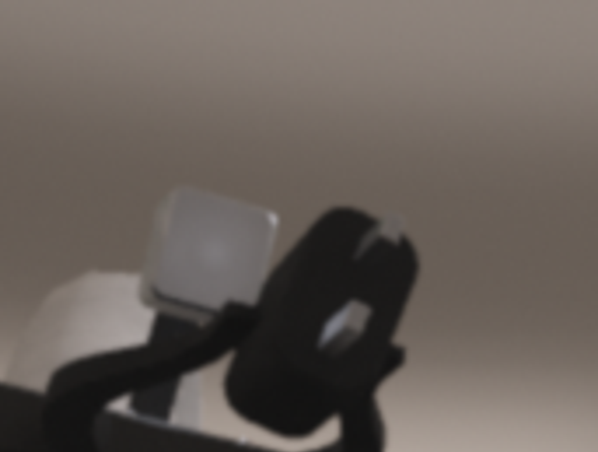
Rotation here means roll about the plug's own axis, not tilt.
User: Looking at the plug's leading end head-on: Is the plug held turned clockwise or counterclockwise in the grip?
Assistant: clockwise
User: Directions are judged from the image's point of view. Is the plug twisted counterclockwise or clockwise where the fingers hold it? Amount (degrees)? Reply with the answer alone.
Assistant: clockwise, 12°
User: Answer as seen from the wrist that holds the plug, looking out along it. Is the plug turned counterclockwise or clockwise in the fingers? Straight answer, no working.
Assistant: counterclockwise
